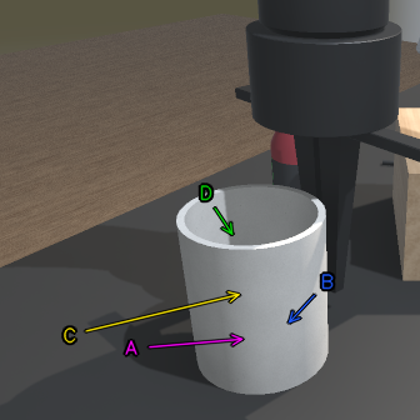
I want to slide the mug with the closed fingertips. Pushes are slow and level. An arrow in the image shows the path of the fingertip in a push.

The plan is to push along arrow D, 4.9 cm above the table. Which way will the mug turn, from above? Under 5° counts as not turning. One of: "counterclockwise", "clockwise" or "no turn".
no turn
